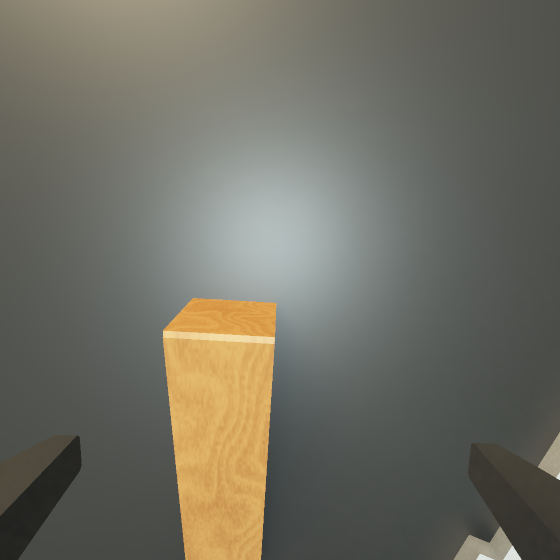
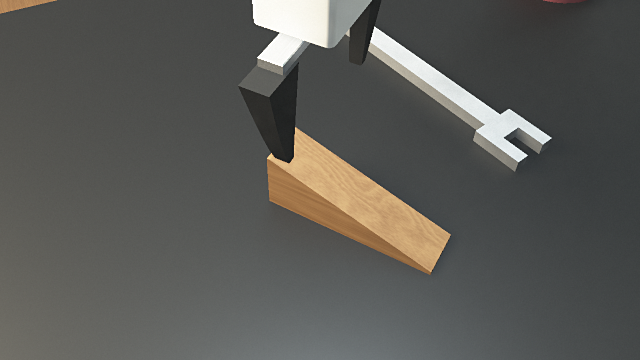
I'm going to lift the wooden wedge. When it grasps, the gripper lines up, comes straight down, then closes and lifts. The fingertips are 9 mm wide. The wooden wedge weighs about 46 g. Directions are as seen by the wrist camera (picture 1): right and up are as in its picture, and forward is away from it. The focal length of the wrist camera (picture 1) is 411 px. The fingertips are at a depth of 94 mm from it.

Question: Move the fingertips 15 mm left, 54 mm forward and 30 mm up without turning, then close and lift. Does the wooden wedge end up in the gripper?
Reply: Yes
